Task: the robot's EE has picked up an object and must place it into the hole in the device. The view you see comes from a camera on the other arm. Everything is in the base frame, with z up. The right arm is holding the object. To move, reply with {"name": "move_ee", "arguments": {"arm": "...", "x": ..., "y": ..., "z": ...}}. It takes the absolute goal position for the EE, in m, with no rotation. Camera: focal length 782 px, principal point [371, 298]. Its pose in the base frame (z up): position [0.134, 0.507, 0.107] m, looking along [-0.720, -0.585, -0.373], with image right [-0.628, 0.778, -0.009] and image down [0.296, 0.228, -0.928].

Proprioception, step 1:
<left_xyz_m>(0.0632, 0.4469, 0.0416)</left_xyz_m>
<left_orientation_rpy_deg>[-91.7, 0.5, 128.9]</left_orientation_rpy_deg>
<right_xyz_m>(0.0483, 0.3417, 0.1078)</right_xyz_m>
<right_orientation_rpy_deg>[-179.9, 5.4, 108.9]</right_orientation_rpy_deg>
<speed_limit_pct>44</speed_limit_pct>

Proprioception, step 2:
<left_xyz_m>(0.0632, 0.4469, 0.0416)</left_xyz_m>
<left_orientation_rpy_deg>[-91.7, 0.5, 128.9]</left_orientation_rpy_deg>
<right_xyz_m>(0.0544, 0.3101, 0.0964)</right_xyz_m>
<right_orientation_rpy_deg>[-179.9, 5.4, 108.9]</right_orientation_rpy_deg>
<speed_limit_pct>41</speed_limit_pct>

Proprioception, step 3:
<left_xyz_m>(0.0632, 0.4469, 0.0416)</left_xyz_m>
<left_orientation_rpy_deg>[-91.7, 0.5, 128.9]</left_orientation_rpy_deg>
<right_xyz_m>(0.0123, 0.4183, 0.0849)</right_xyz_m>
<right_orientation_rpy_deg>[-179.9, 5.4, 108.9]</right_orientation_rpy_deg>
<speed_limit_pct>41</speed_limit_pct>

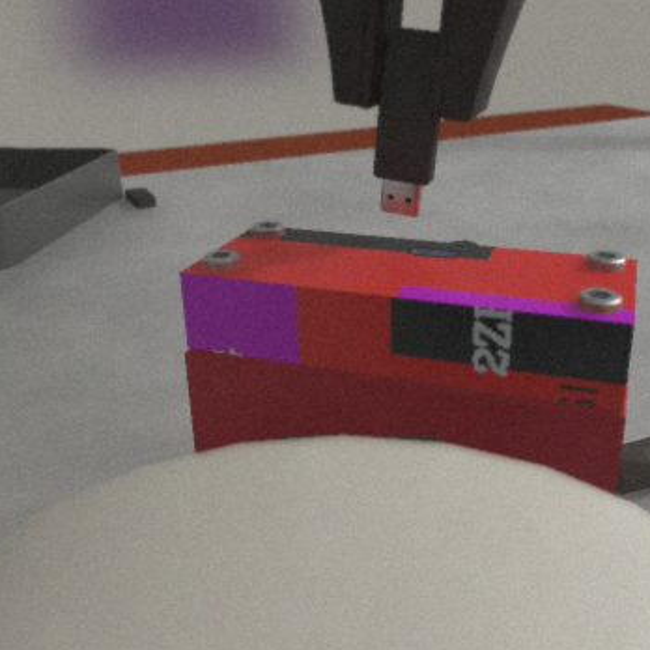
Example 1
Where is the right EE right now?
(0.0123, 0.4183, 0.0849)
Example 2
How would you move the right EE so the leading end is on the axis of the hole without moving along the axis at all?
{"name": "move_ee", "arguments": {"arm": "right", "x": 0.0156, "y": 0.4290, "z": 0.0849}}
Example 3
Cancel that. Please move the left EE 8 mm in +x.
{"name": "move_ee", "arguments": {"arm": "left", "x": 0.0712, "y": 0.4469, "z": 0.0416}}
